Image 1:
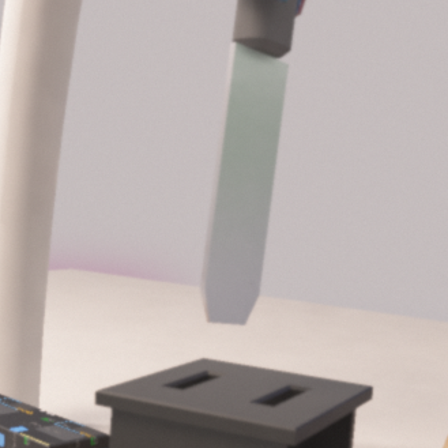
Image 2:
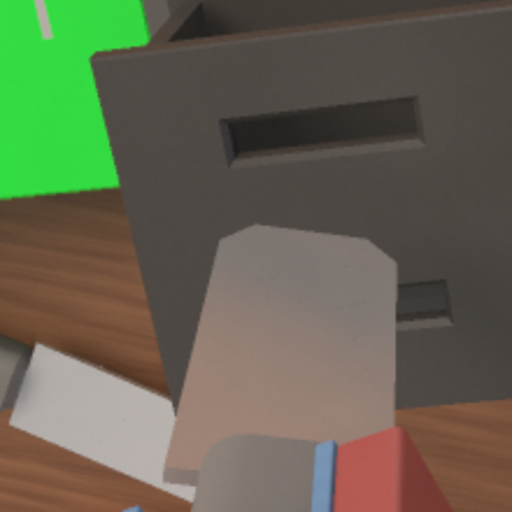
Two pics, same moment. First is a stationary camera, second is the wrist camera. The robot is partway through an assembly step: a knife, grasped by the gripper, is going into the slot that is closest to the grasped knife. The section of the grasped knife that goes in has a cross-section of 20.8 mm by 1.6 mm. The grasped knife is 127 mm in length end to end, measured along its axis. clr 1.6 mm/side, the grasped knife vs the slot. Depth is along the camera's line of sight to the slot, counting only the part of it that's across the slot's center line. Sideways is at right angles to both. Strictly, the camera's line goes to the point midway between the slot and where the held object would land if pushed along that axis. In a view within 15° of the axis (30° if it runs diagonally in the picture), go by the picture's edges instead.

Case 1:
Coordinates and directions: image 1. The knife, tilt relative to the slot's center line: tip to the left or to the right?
left
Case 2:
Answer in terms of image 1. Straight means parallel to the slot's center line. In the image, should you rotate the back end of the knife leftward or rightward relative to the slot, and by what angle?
Leftward, 3°
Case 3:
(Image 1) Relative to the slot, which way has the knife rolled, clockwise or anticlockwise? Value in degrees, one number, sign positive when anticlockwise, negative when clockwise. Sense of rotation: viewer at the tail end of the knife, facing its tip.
-17
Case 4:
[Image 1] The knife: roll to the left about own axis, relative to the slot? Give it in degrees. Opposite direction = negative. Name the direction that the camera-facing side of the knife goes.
+17
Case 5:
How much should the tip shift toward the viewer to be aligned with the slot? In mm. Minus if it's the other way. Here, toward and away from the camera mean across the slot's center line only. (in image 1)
-3.6
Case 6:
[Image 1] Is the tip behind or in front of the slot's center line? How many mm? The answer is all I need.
in front, 3.6 mm
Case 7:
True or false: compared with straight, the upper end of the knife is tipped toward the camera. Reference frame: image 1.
False
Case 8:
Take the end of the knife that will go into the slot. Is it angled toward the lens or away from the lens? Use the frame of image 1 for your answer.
Toward the lens
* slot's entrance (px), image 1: [195, 379]
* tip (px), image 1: [226, 323]
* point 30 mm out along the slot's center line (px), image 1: [203, 263]
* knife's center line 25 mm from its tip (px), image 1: [238, 225]
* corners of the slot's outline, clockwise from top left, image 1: [165, 385], [208, 371], [224, 373], [181, 388]
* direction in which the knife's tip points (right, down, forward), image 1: [-0.12, 0.99, 0.04]
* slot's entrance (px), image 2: [321, 133]
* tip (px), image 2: [310, 234]
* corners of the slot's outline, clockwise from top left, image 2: [226, 125], [412, 103], [418, 140], [233, 161]
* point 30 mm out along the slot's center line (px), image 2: [279, 215]
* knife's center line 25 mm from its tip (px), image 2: [300, 312]
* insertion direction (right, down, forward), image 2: [0.10, -0.52, 0.85]
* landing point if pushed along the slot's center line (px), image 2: [330, 191]
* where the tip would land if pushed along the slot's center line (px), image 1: [222, 384]
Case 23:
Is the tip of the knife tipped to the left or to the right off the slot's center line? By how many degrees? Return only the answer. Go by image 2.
left, 6 deg
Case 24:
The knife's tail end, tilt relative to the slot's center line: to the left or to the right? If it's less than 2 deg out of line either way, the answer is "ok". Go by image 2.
right
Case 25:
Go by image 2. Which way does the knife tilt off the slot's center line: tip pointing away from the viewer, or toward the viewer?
away
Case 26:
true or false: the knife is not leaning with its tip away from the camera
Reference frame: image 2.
false
